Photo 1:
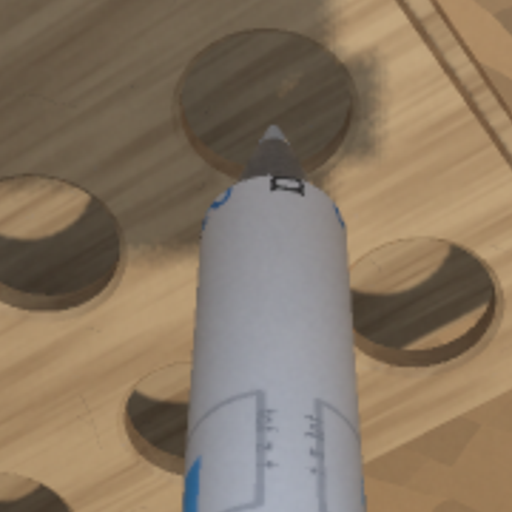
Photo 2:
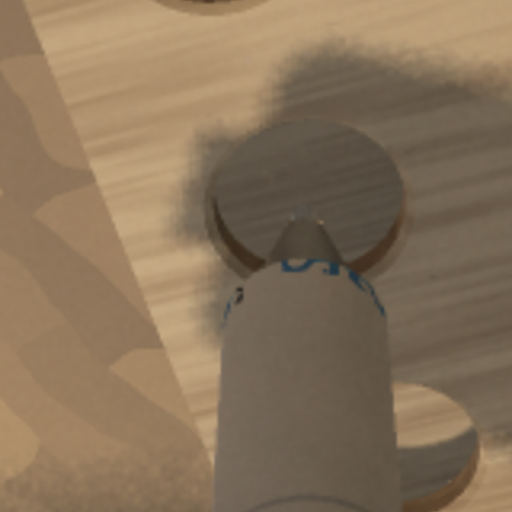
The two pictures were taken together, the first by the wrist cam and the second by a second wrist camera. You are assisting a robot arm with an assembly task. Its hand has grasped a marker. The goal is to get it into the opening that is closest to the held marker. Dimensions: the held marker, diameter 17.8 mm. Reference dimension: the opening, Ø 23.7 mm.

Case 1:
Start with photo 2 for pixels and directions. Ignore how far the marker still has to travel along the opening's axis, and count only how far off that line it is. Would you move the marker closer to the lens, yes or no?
No

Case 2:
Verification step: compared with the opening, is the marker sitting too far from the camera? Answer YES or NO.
NO

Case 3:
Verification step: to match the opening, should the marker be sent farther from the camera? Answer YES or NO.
YES

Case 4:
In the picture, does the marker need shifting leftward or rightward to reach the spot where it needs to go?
It needs shifting rightward.
